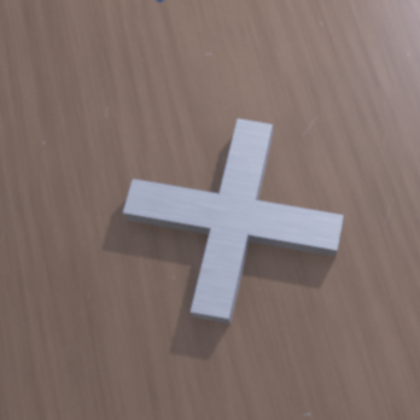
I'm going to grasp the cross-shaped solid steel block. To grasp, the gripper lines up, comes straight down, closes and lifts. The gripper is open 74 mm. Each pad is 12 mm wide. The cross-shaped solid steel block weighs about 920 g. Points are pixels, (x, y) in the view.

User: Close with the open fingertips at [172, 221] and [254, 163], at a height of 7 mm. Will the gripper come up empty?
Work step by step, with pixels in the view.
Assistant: Way in: a finger hits the cross-shaped solid steel block at [251, 152].
Answer: Yes.
